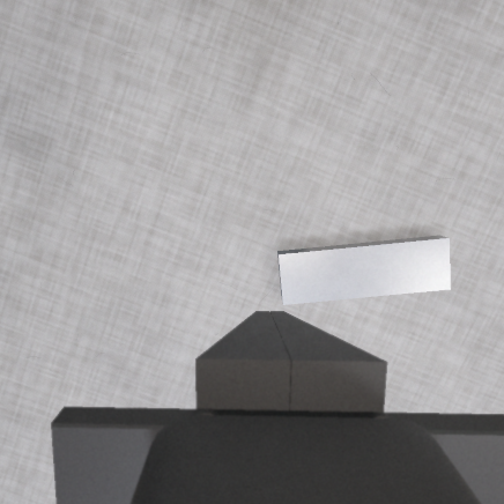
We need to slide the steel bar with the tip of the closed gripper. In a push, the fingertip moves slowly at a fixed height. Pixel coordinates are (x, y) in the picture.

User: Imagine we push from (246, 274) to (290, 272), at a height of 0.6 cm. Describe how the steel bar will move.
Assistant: It slides along with almost no turn.
